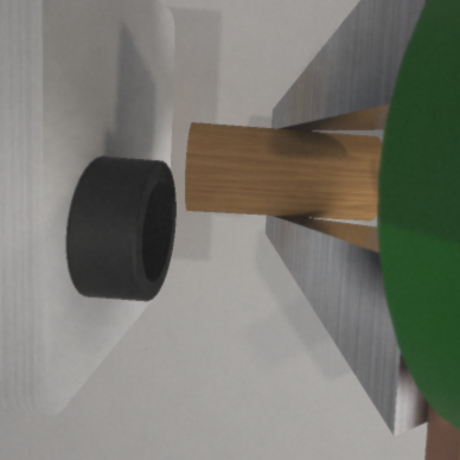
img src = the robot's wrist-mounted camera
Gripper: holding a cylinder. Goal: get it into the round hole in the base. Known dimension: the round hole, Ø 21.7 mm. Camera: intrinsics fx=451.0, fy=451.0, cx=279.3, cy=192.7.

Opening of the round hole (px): (159, 230)
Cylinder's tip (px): (190, 166)
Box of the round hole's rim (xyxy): [142, 179, 172, 282]
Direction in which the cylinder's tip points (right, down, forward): [-0.99, -0.06, -0.11]
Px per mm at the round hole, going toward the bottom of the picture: 4.7
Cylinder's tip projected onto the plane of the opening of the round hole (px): (177, 165)
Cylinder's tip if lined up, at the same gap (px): (172, 231)
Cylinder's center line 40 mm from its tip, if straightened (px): (358, 179)
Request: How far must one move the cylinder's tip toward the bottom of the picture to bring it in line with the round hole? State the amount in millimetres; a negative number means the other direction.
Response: 14.7
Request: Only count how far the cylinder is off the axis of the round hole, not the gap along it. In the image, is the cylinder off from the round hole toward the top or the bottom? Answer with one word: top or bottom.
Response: top
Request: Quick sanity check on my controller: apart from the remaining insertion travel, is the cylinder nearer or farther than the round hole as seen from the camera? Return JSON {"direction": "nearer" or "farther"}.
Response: {"direction": "farther"}
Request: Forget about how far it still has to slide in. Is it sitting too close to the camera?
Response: No
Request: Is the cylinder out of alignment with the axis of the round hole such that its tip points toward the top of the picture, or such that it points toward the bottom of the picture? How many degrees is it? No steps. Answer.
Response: Down, 1°
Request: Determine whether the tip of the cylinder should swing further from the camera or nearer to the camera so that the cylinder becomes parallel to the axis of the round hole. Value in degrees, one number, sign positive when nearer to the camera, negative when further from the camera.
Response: -7
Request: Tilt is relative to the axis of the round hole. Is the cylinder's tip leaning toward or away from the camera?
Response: It's leaning toward the camera.
